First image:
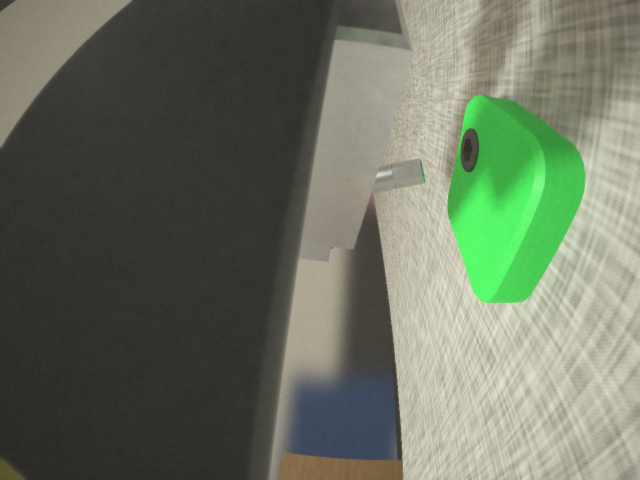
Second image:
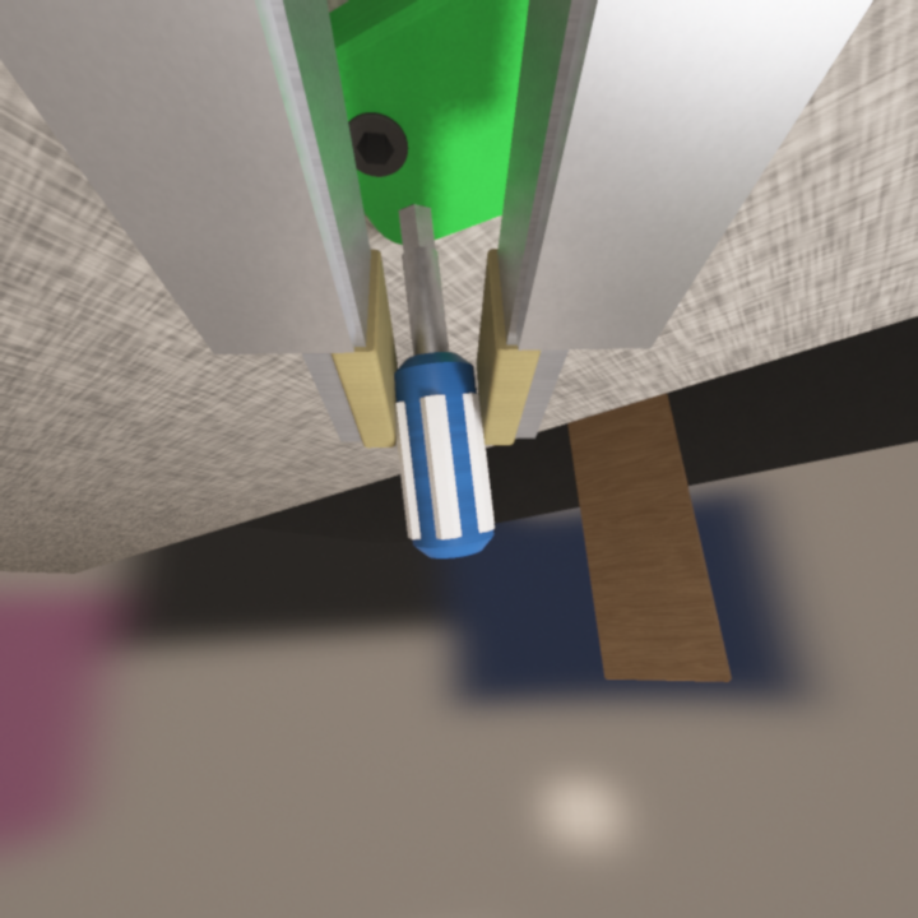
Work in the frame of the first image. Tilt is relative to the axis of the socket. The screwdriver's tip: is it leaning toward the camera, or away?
toward
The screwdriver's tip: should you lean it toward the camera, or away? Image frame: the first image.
away
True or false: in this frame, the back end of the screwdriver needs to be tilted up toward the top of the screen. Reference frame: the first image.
True
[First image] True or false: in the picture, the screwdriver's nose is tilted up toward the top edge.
True
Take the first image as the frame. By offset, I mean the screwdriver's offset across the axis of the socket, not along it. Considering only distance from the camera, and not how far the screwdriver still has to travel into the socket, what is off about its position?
It is too close to the camera
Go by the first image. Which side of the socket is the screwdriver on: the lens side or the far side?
the lens side
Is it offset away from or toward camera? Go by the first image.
Toward
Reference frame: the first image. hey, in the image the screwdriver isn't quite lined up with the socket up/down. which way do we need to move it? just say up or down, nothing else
up
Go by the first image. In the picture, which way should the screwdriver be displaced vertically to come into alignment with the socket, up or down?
Up
